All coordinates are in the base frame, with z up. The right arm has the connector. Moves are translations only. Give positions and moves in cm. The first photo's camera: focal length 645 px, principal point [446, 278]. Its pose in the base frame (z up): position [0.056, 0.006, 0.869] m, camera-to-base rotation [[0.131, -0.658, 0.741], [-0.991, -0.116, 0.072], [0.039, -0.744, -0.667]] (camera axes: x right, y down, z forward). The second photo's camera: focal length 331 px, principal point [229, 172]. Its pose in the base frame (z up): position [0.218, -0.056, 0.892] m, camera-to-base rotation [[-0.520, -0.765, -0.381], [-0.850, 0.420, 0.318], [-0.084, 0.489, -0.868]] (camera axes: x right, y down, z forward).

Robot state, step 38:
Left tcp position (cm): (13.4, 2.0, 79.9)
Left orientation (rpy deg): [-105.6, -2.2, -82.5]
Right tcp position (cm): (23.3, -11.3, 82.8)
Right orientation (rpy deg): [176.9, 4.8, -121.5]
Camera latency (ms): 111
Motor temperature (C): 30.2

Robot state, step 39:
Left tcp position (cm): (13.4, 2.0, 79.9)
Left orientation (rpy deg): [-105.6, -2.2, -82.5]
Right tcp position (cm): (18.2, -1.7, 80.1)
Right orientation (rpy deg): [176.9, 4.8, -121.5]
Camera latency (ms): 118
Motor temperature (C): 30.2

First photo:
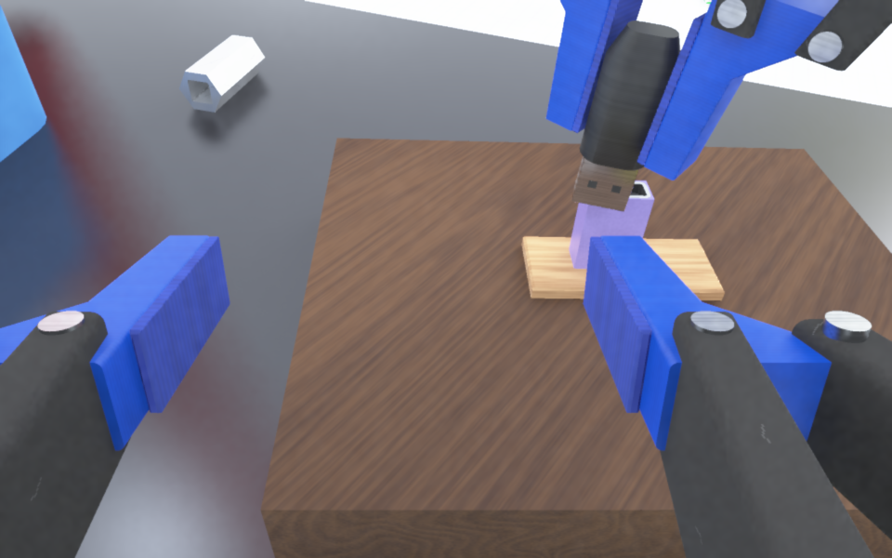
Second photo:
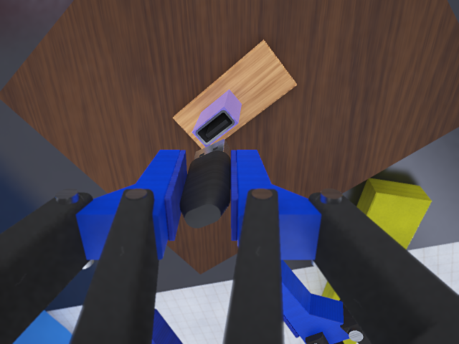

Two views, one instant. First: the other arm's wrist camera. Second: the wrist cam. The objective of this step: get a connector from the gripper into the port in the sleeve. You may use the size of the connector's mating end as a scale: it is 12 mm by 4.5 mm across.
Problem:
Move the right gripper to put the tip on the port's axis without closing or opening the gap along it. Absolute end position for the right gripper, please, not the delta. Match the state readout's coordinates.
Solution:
(18.9, -2.2, 80.1)

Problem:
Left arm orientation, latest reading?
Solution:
[-105.6, -2.2, -82.5]
